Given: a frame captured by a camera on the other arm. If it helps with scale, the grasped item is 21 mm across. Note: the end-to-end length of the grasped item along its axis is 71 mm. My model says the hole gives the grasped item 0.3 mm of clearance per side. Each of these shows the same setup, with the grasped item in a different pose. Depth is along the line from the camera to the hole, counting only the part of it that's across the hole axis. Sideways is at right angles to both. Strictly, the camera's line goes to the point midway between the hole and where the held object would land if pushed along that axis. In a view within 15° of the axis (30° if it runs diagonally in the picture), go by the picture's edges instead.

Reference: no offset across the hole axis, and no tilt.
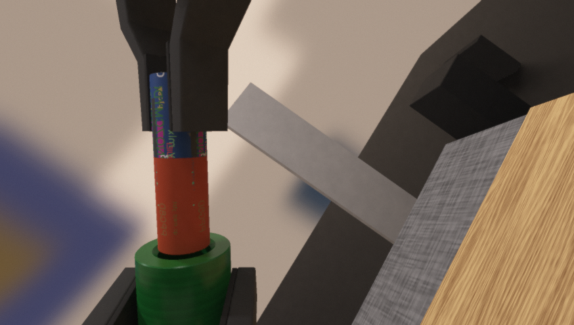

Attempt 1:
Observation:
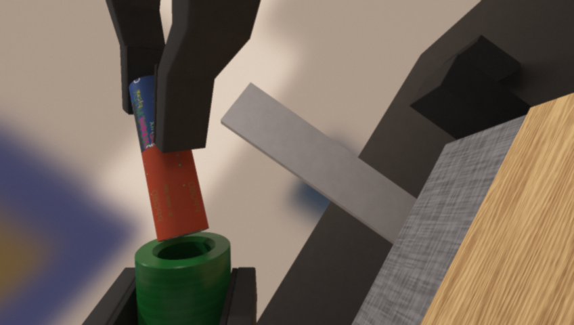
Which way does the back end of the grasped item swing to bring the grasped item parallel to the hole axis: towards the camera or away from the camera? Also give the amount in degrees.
21° towards

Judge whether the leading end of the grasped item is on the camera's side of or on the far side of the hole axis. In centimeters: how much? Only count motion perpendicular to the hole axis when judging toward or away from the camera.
0.02 cm to the camera's side
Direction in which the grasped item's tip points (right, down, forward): [0.27, 0.95, -0.19]

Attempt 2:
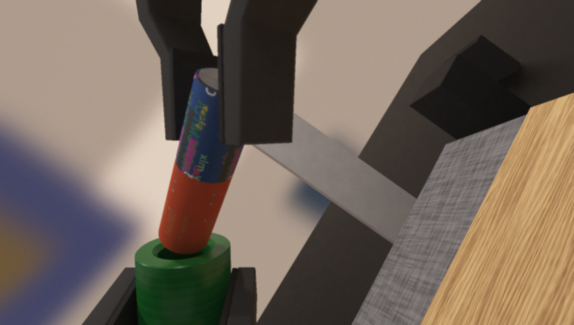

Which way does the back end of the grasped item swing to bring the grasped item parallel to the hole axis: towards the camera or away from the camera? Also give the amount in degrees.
32° away

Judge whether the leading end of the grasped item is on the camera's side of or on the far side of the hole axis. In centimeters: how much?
0.01 cm to the camera's side
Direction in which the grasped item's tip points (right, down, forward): [-0.37, 0.78, 0.50]

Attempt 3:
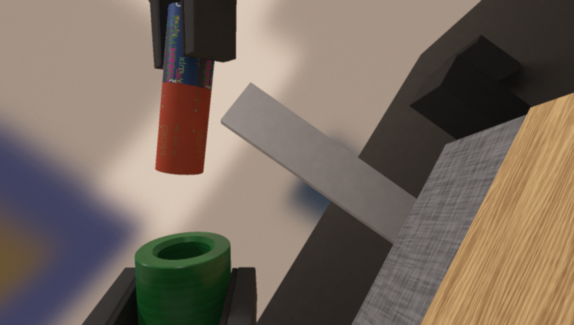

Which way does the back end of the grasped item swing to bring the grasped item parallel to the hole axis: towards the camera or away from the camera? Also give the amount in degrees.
3° away

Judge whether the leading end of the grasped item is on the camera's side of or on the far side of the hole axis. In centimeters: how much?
1.41 cm to the far side
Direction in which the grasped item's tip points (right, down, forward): [-0.13, 0.99, 0.11]

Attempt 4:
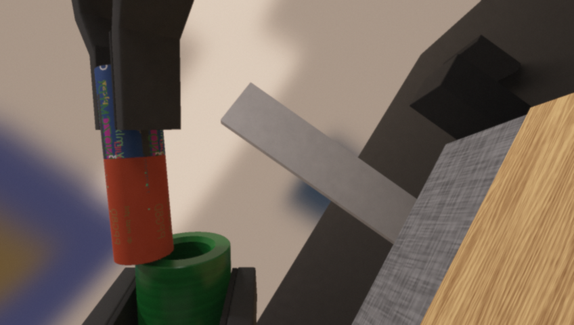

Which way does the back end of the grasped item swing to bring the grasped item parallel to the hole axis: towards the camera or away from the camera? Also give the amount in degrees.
3° towards

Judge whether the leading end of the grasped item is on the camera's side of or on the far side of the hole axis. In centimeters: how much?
0.57 cm to the camera's side
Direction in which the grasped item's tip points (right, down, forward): [0.06, 1.00, 0.07]

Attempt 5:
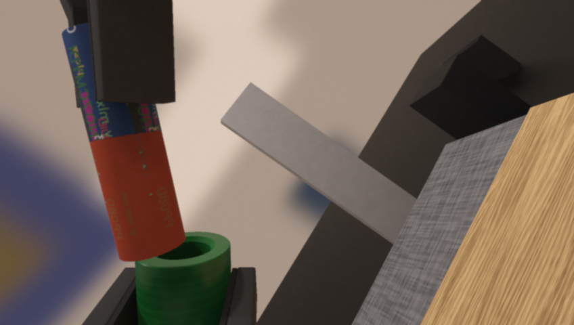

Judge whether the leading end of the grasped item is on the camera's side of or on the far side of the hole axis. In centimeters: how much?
2.25 cm to the camera's side
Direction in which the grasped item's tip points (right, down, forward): [0.17, 0.98, 0.12]

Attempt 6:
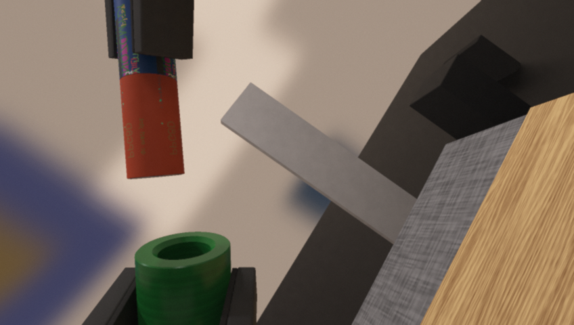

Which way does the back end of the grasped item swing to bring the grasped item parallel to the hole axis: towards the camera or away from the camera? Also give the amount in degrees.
9° towards

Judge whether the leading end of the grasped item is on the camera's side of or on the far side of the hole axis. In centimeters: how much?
0.24 cm to the camera's side
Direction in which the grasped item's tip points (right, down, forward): [0.10, 0.99, -0.04]
